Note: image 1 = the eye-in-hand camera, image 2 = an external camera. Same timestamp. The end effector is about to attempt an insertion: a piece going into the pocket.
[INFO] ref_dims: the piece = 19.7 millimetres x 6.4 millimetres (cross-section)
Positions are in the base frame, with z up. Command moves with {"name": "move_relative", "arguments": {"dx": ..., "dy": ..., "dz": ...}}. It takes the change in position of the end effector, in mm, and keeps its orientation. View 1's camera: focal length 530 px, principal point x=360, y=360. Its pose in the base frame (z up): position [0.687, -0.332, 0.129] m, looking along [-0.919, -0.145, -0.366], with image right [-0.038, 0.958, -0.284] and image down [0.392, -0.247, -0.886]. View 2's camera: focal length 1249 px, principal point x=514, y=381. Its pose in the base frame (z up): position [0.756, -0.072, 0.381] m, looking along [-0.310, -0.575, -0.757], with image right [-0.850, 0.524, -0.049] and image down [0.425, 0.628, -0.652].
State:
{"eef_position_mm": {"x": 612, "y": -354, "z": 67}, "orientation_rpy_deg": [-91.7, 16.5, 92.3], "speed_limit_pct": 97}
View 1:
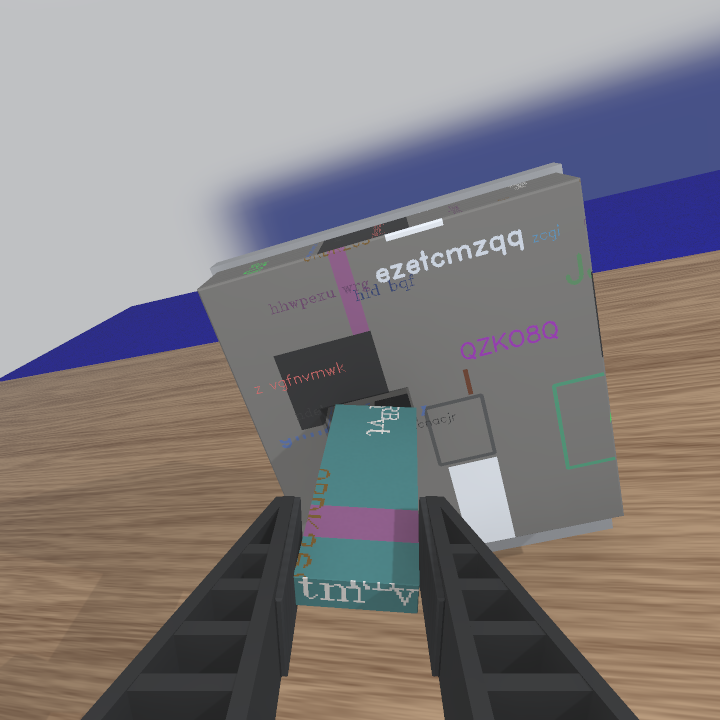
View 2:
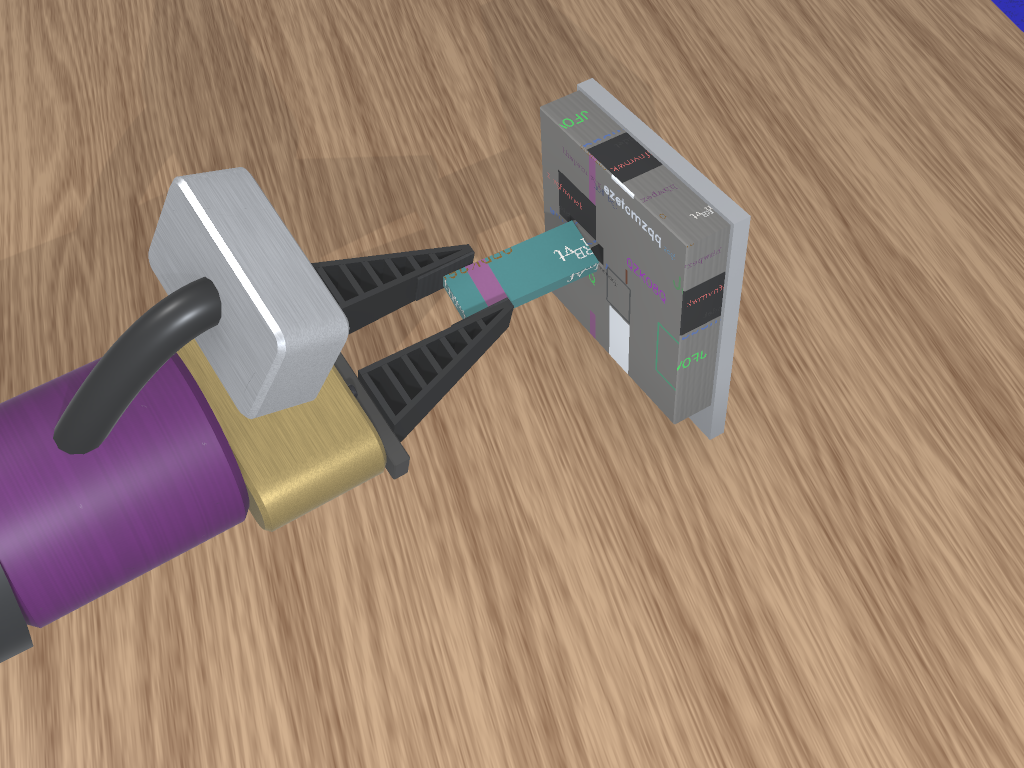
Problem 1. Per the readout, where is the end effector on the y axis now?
-354 mm

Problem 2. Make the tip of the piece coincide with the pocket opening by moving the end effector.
{"name": "move_relative", "arguments": {"dx": -2, "dy": -2, "dz": 0}}

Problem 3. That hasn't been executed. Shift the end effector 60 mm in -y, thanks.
{"name": "move_relative", "arguments": {"dx": 0, "dy": -60, "dz": 0}}
